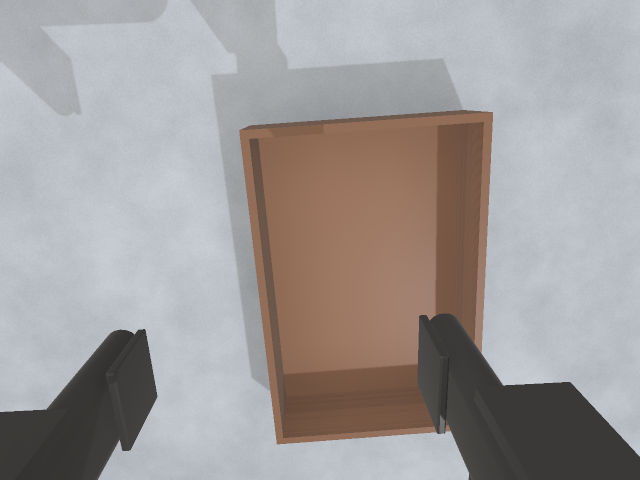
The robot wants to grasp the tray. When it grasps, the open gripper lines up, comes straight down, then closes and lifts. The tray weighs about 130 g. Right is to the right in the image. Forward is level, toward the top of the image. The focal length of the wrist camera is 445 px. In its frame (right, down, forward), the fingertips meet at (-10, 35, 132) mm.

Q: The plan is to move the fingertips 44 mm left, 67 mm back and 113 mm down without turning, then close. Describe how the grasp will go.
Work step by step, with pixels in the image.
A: Open fingertips: (153, 354) and (289, 347)
Their height above the table: 15 mm
Way in: clear.
The fingers overlap it by 25 mm from their tips.
Width at the pads: 6 mm
Once gripped, the pads press on it head-on.
Weight: about 130 g
Center of mass: (365, 277), 67 mm horizontally from the middle of where it's gripped
The pads can hold that.
Answer: It's held firmly, and lifts cleanly.
